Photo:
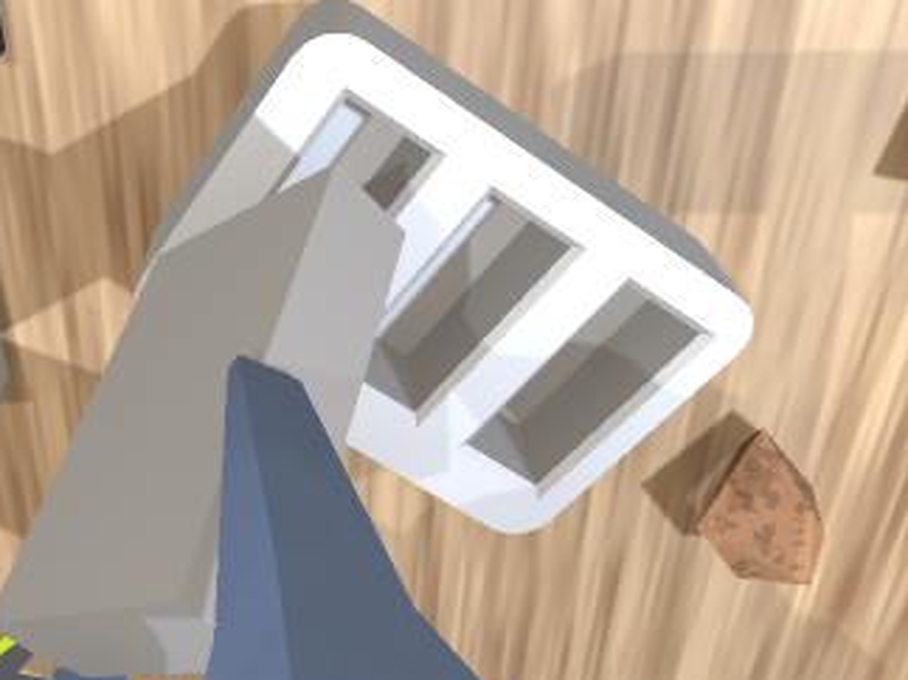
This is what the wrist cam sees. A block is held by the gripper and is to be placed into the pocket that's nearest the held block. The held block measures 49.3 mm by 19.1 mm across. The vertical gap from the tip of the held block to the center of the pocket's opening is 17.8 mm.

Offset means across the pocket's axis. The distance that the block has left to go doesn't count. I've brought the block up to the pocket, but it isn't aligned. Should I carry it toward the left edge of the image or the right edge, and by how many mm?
The right edge, 8 mm

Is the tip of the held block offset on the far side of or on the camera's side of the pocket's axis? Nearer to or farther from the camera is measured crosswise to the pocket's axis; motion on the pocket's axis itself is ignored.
Camera's side

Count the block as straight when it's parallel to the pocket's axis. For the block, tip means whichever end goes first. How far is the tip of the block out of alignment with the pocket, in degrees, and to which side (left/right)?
13 degrees, right

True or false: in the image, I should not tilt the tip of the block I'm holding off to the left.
False

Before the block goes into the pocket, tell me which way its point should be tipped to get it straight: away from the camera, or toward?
Away

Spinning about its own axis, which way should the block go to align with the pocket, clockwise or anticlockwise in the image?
It should go anticlockwise.

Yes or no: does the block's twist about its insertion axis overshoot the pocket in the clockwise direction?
Yes

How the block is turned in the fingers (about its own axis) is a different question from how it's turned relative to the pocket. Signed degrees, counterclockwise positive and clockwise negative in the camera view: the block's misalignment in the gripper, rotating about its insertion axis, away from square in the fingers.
-21°

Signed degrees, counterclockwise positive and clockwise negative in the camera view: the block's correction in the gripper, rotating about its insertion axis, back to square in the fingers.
21°

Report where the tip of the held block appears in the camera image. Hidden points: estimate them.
(273, 245)

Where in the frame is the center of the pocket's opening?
(314, 228)

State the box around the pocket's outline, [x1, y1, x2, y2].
[206, 100, 433, 339]

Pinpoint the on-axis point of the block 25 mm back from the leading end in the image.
(233, 346)

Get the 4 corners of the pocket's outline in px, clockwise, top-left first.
(347, 100), (433, 157), (285, 339), (206, 292)

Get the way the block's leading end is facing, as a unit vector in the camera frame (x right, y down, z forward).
[0.32, -0.77, 0.55]

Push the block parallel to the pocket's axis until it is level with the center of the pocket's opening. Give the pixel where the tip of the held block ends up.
(276, 207)

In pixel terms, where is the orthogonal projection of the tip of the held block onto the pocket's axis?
(314, 267)

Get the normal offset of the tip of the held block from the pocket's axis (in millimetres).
9
